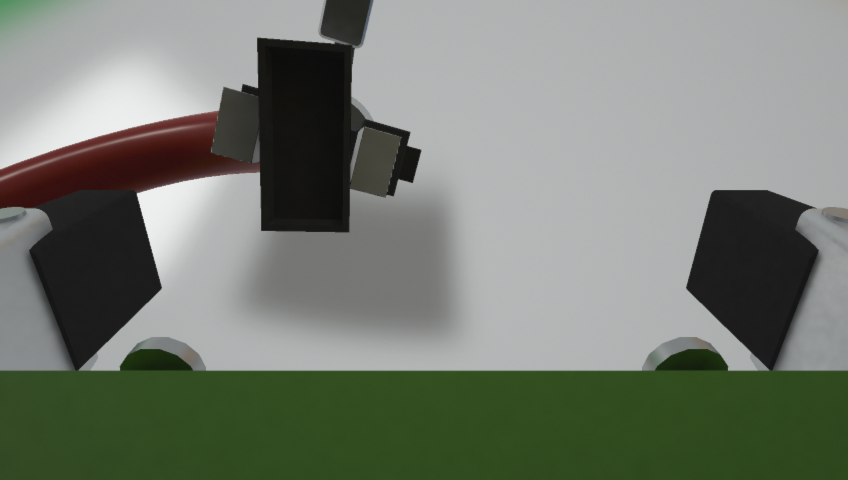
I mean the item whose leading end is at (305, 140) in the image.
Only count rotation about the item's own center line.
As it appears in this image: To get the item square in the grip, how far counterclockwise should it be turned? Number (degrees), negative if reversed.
-13
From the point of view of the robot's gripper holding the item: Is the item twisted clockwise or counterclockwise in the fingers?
Clockwise
